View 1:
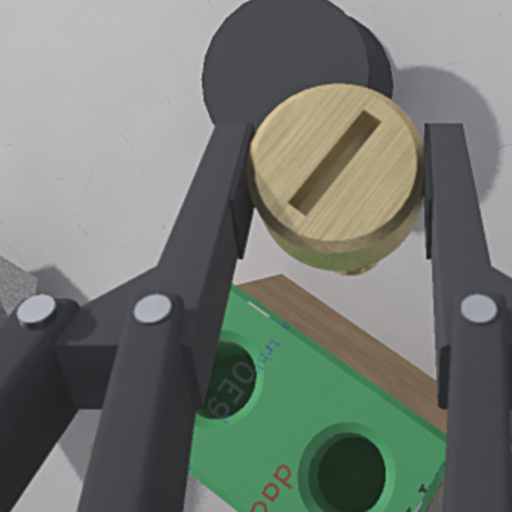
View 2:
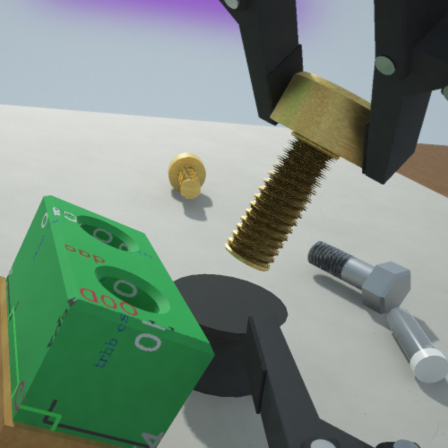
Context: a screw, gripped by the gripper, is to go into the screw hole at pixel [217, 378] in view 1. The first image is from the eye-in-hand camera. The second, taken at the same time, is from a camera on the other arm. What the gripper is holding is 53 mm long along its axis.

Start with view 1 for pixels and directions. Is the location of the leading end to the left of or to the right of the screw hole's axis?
right
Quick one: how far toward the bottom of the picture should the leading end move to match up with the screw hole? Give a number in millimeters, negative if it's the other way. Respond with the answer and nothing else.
27.9
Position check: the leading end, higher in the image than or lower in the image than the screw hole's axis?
higher
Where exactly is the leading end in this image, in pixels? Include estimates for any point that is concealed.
[351, 242]
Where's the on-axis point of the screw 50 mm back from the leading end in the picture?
[337, 167]
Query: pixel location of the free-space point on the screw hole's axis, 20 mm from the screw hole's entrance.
[197, 367]
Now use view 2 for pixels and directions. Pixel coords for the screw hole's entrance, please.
[107, 233]
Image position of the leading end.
[245, 258]
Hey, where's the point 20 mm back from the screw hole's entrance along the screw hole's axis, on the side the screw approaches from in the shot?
[137, 173]
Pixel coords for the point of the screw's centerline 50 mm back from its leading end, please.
[339, 106]
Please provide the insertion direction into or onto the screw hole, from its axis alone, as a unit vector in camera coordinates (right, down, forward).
[-0.45, 0.83, 0.33]
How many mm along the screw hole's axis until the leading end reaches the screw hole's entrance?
11.8 mm
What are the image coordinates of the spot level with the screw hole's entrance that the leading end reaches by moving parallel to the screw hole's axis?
[226, 290]
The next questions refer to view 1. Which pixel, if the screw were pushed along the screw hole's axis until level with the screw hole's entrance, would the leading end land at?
[354, 255]
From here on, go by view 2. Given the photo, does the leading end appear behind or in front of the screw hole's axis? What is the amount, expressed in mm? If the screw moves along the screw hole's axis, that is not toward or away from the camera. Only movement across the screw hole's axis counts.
behind, 8.7 mm
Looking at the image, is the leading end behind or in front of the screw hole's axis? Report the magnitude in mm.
behind, 8.7 mm
